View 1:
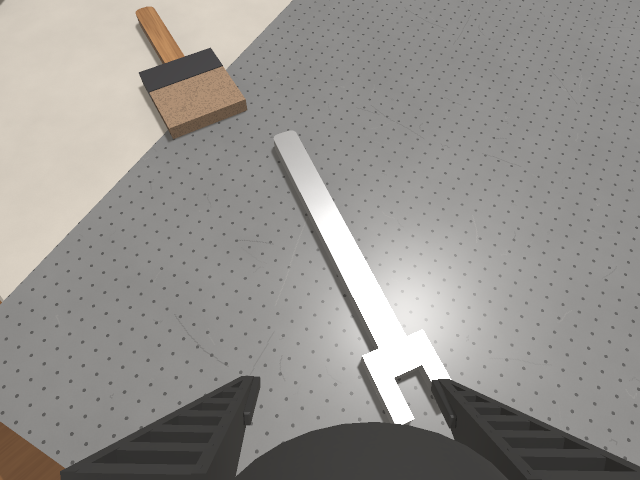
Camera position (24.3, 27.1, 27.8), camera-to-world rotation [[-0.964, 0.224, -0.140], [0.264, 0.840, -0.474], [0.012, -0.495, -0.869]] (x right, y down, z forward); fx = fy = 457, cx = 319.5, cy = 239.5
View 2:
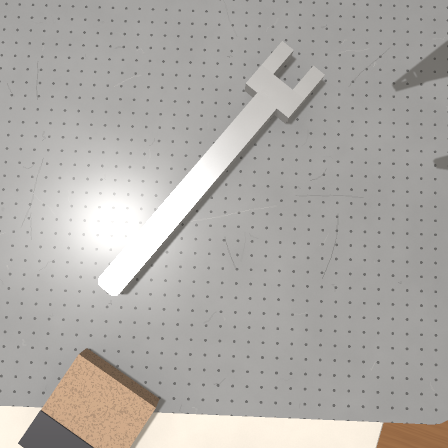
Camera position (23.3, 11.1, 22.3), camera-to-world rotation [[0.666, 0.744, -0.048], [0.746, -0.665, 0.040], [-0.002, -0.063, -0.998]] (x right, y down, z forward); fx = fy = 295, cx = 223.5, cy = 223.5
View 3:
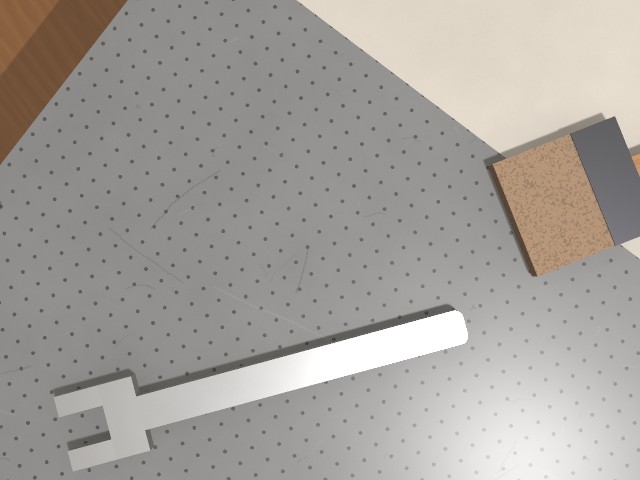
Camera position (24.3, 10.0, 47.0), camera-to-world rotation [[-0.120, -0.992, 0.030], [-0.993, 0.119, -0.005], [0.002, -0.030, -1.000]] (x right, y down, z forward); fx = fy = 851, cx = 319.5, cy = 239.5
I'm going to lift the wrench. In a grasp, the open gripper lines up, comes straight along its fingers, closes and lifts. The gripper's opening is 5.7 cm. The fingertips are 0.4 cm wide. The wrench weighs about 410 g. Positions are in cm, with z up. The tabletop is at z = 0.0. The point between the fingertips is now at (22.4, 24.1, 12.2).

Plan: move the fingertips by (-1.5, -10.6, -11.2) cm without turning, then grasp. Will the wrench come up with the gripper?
No
